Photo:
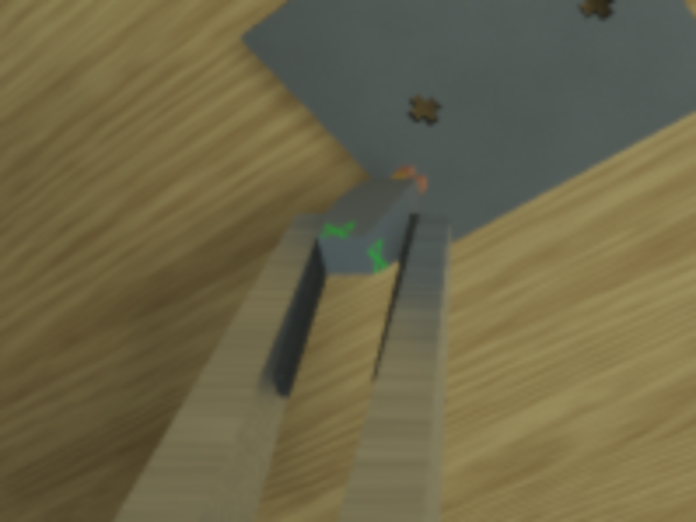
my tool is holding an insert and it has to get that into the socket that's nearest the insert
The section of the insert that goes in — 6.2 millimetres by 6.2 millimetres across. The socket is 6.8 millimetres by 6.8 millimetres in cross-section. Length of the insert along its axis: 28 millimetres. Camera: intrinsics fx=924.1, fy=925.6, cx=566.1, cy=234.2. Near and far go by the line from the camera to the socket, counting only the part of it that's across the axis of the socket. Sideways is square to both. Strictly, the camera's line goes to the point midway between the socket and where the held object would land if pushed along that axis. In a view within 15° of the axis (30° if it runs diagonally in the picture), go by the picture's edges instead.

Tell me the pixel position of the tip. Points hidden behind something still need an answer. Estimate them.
(411, 181)
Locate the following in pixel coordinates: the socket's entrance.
(424, 110)
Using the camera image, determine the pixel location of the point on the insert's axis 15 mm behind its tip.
(379, 217)
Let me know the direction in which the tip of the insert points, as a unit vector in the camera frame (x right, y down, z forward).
[0.21, -0.46, 0.87]
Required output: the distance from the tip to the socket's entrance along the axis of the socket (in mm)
21.7 mm
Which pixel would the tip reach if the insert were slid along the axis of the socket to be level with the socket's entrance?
(432, 119)
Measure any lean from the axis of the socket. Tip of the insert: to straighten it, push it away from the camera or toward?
Toward
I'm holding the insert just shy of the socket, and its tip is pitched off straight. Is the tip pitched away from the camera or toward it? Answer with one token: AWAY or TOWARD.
AWAY
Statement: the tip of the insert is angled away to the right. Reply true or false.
true
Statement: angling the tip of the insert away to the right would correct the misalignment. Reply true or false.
false
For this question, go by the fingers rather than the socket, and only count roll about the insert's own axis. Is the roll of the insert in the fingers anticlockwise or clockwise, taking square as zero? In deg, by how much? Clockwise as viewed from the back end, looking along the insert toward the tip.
Can't tell exactly from this view: somewhere between 1° anticlockwise and 33° anticlockwise. A closer look or another angle would help.
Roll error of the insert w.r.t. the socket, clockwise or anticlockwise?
Clockwise
